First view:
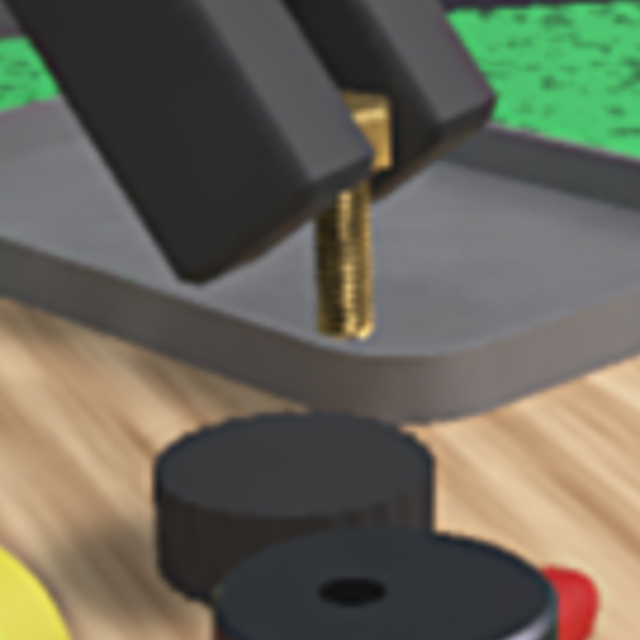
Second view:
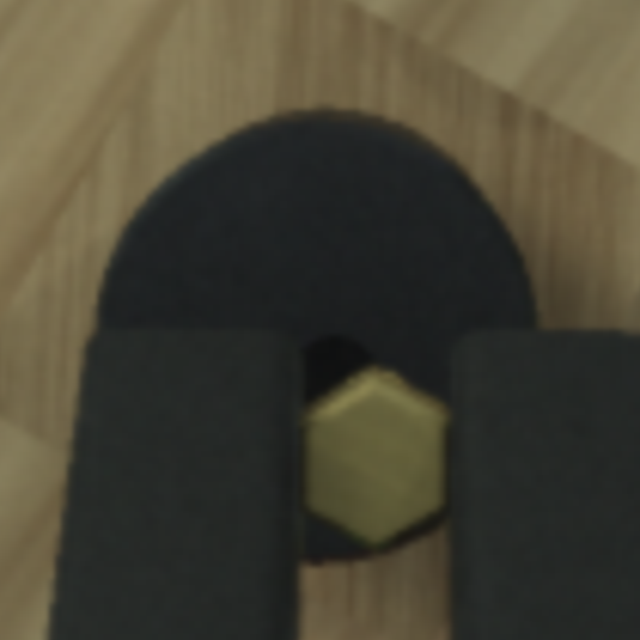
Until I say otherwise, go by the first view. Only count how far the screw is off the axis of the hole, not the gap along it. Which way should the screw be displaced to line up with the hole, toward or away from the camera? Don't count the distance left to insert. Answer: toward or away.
away

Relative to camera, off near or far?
Near
